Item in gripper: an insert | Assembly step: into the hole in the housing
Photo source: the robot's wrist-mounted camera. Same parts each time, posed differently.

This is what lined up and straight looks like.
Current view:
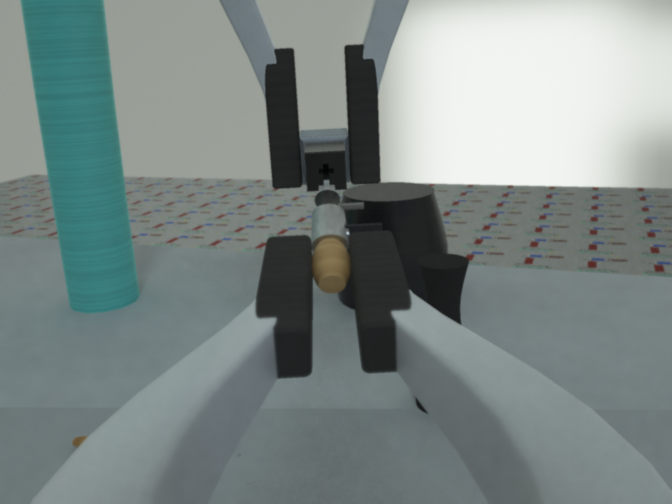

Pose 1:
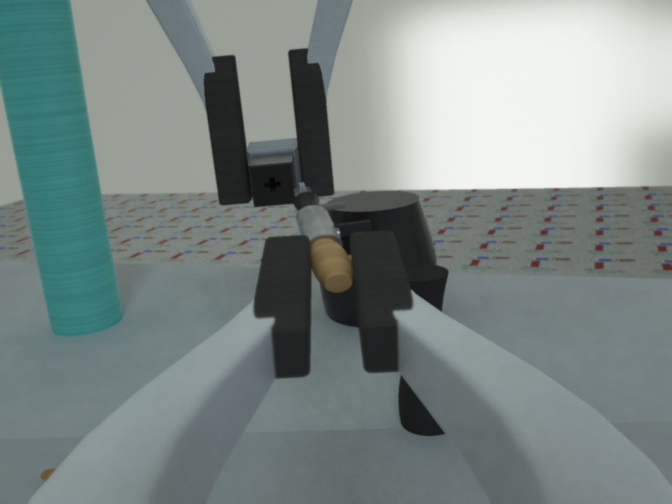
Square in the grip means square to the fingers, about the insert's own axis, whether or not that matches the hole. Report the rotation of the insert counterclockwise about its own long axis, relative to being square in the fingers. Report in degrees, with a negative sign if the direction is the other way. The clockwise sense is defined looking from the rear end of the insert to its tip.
2
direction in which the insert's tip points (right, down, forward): [-0.15, -0.36, 0.92]

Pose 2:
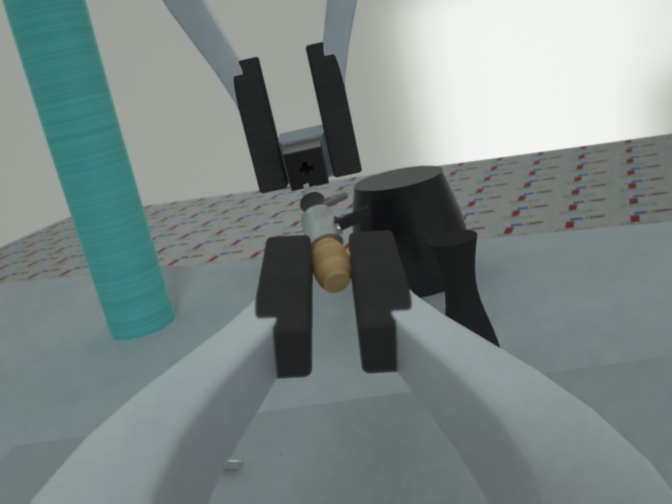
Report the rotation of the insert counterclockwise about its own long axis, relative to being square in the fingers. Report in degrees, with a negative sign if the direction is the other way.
21
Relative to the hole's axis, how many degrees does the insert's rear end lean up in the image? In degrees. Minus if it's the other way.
1
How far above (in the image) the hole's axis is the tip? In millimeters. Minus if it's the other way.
0.5
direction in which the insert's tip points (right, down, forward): [-0.12, -0.35, 0.93]

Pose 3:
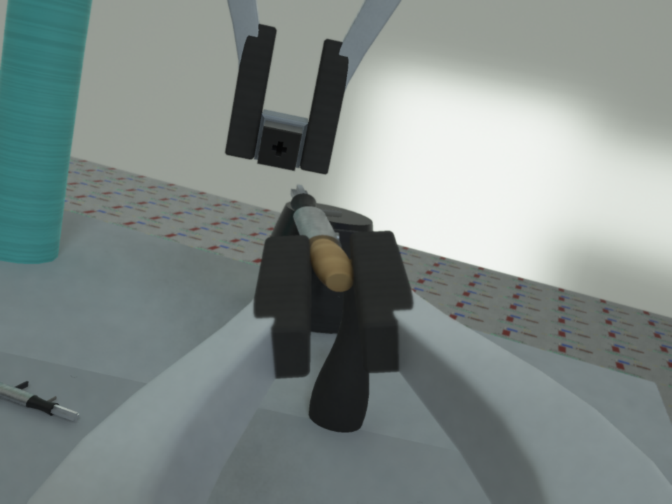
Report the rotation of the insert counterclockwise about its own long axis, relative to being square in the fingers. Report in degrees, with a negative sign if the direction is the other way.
-12
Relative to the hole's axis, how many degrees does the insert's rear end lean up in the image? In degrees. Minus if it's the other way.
-2
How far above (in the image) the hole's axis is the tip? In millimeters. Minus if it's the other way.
-6.3
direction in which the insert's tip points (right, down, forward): [-0.17, -0.35, 0.92]
